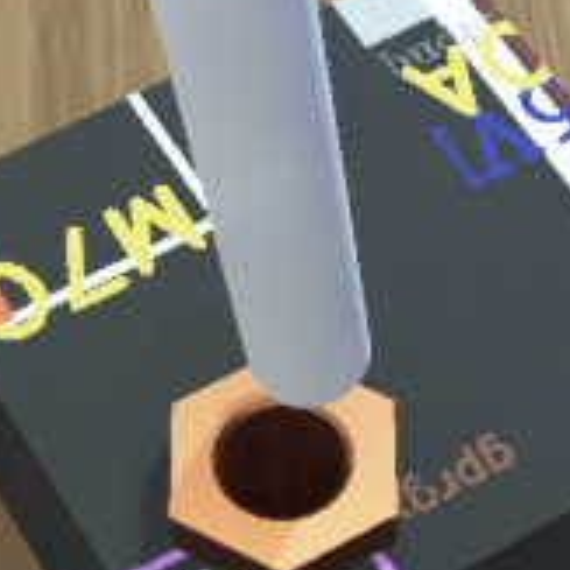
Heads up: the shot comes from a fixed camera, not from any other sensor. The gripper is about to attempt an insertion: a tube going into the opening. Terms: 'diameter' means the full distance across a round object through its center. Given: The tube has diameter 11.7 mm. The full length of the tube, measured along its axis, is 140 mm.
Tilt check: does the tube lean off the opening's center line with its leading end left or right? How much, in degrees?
Right, 4 degrees
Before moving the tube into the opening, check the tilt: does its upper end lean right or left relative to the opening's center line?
Left
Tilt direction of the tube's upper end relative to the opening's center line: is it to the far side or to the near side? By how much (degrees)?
Near side, 10 degrees
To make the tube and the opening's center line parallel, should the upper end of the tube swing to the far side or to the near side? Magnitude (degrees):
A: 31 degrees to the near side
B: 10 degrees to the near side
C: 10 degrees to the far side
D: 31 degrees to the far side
C
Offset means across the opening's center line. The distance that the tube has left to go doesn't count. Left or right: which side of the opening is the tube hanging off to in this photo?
right
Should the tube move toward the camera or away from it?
toward
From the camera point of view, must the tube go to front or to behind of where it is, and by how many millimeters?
To front, 8 mm
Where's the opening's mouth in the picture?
[283, 458]
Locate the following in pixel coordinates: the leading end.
[308, 350]
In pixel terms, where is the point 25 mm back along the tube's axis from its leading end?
[285, 240]
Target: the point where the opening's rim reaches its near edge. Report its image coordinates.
[285, 515]
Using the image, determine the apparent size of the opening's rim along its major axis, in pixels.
130 px
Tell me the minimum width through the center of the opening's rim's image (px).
112 px
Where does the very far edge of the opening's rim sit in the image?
[281, 402]
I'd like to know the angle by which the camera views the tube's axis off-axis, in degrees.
22 degrees
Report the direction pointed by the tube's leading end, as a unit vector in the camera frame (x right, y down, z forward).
[0.08, 0.42, 0.90]
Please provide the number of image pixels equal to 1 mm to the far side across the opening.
9.3
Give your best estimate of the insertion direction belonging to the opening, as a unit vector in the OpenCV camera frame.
[0.01, 0.58, 0.82]
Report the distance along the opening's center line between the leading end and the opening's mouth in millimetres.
6 mm
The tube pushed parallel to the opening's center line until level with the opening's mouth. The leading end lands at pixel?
[309, 384]
